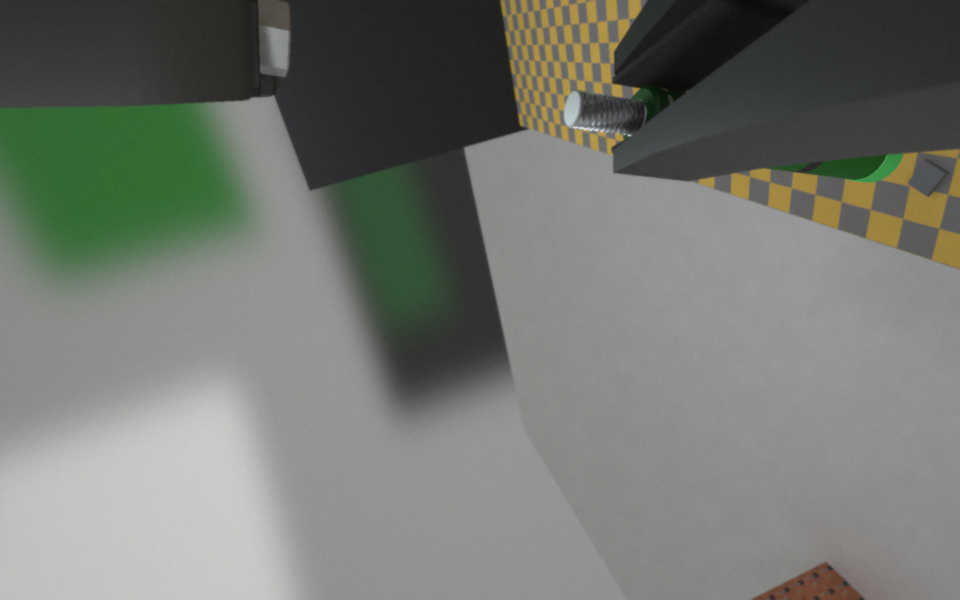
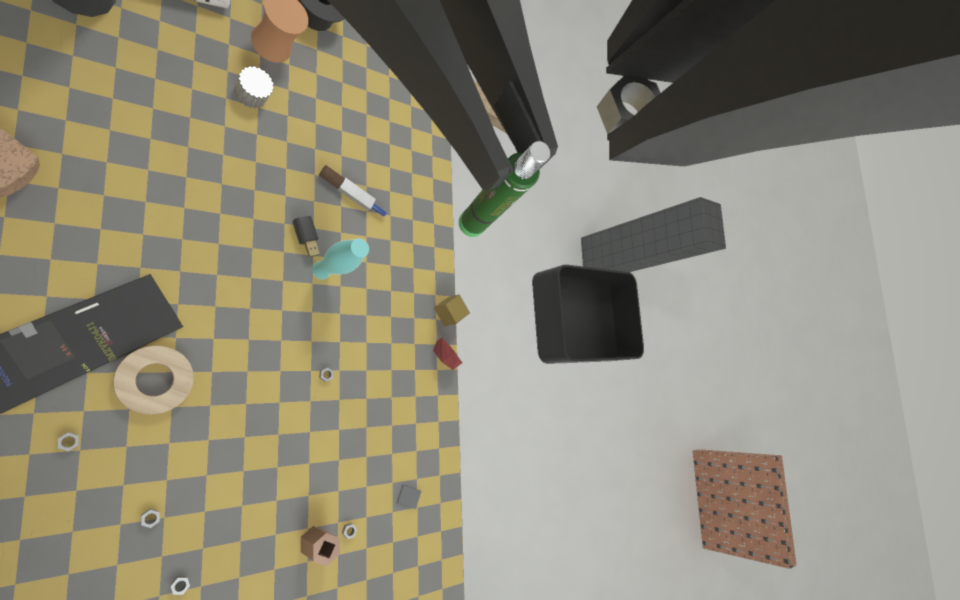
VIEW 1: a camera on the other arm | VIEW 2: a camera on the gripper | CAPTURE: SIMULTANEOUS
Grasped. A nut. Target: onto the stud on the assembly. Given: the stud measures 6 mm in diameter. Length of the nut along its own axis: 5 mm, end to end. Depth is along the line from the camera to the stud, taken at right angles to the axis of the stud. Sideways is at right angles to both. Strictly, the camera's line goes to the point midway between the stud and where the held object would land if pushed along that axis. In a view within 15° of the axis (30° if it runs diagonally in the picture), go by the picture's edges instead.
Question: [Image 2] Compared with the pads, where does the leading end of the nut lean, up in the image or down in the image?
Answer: down
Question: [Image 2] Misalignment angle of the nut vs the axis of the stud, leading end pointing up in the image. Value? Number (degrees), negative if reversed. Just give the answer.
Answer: -6
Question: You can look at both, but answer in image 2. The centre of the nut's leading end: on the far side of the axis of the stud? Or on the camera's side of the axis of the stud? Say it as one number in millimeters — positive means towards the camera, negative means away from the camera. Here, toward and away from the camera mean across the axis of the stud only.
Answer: 11
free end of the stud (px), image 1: x=571, y=108
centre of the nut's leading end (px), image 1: x=287, y=41
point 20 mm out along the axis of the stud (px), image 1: x=453, y=90
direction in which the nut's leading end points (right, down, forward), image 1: [0.91, -0.01, 0.42]
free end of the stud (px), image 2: x=540, y=151
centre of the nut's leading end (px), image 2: x=623, y=118
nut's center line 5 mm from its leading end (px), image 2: x=639, y=100
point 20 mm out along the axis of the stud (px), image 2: x=574, y=115
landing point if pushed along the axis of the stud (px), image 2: x=531, y=198
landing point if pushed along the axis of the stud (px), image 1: x=545, y=84
